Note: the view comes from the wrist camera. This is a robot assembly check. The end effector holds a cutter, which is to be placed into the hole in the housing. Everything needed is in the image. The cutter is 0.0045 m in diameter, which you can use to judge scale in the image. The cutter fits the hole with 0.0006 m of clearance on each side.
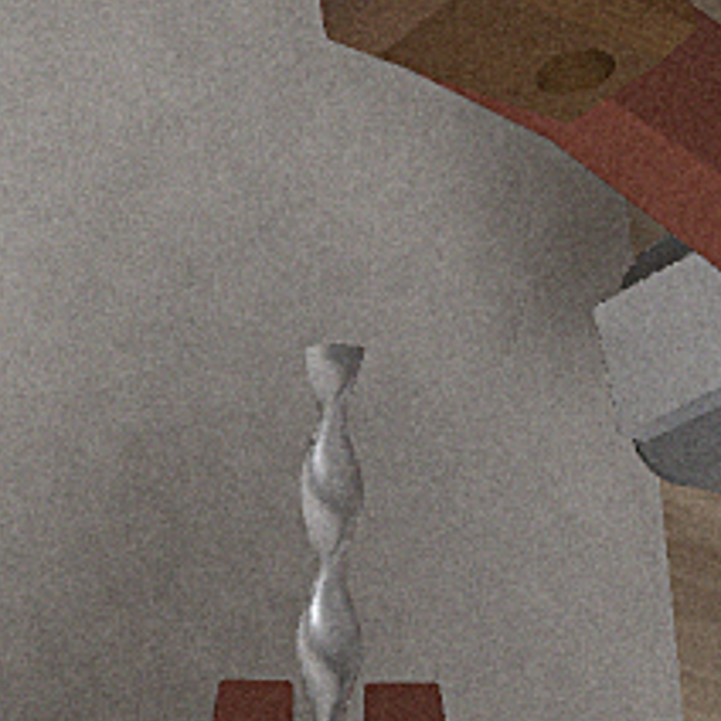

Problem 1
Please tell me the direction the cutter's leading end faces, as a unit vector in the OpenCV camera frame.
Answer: [0.01, -0.87, 0.49]

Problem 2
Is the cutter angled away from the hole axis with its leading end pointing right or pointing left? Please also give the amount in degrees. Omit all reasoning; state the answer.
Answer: 8° right

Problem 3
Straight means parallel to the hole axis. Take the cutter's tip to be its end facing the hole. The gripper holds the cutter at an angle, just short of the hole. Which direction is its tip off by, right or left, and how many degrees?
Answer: Right, 8 degrees

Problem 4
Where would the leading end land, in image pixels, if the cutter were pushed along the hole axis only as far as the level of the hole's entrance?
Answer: x=315, y=219

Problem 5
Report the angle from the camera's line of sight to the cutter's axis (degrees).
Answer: 68

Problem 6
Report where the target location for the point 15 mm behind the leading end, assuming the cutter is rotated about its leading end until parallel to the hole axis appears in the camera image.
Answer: x=362, y=544

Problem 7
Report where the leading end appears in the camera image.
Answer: x=334, y=349

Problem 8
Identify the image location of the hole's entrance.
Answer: x=575, y=72

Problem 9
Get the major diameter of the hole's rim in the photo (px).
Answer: 82

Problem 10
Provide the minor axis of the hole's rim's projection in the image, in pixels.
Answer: 42

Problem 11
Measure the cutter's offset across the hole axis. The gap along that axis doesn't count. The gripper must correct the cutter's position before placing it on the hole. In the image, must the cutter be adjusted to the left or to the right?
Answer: To the right

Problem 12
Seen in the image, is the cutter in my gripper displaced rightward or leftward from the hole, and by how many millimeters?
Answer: Leftward, 20 mm

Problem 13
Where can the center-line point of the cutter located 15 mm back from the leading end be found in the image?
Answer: x=331, y=547

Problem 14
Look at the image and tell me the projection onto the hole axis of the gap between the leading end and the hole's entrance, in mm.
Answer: 11

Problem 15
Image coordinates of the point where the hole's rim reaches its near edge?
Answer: x=574, y=50

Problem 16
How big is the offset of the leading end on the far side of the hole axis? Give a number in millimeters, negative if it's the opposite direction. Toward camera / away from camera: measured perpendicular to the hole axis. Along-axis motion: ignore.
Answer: 14
